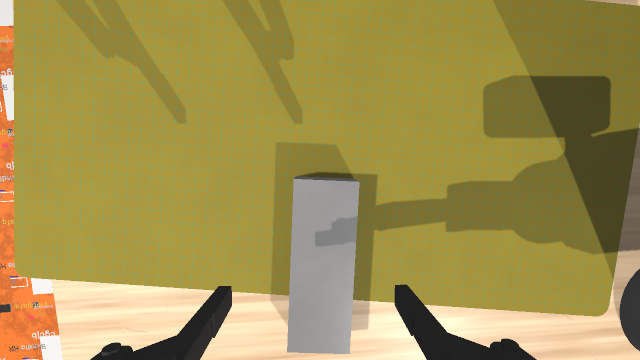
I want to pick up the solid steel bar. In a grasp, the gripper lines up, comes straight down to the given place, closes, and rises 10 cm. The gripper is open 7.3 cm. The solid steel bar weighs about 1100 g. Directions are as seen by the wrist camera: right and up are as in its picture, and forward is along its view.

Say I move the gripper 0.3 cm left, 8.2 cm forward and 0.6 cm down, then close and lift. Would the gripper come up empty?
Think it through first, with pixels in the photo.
Open fingertips: (261, 258) and (361, 258)
Their height above the table: 0.9 cm
Way in: clear.
The fingers overlap it by 1.7 cm from their tips.
Width at the pads: 4.3 cm
Once gripped, the pads press on it head-on.
Weight: about 1100 g
Center of mass: (321, 262), 0.2 cm horizontally from the middle of where it's gripped
The pads can hold that.
Answer: No.

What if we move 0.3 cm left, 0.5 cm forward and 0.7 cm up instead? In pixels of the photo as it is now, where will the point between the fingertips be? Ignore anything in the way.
(306, 276)

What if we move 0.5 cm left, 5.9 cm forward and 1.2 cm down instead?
(308, 277)

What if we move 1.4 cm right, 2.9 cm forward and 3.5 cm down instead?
(340, 337)

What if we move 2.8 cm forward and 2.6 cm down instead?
(314, 322)

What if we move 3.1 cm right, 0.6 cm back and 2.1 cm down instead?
(386, 348)

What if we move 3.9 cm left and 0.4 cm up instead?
(227, 287)

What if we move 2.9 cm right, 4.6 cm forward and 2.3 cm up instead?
(363, 227)
